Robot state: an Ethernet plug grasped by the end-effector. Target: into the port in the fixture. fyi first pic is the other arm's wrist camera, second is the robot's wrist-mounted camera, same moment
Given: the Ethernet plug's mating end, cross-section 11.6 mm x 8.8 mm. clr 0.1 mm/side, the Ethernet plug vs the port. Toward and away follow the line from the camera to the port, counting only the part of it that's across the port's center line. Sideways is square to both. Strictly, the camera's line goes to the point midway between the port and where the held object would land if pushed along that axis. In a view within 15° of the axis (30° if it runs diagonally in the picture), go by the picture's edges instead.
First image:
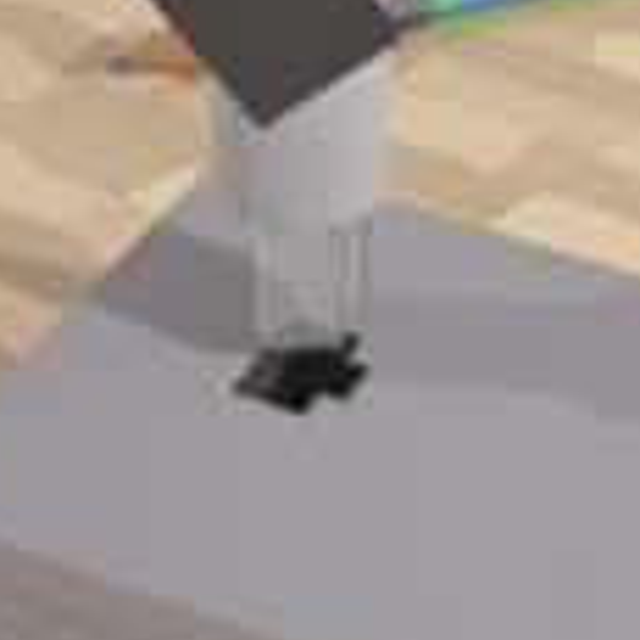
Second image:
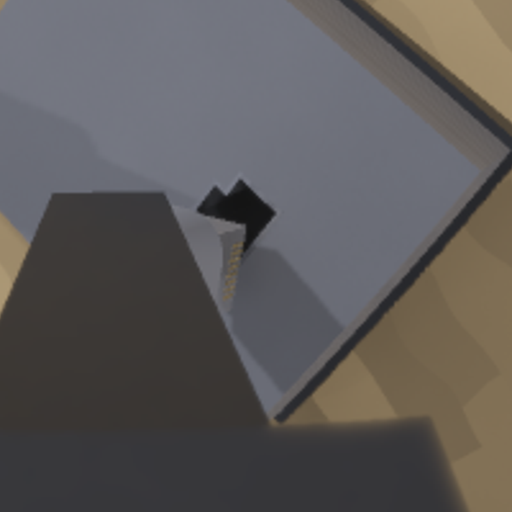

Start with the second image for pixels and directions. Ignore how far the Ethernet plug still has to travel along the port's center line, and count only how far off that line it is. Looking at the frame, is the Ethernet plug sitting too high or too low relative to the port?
Too low
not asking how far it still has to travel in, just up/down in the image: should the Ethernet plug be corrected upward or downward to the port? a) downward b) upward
b
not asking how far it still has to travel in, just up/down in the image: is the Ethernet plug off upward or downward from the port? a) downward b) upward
a
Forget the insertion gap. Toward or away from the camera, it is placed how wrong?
Too far away from the camera
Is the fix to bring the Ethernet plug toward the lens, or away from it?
Toward the lens, 2.6 mm.
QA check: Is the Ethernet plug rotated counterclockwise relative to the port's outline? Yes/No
Yes
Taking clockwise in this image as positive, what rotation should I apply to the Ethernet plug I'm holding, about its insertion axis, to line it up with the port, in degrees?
+30°
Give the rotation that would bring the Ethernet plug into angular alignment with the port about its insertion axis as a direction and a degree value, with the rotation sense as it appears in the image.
clockwise 30 deg
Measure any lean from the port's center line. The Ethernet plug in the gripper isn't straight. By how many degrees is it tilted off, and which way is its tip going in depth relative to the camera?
6°, tip away from the camera
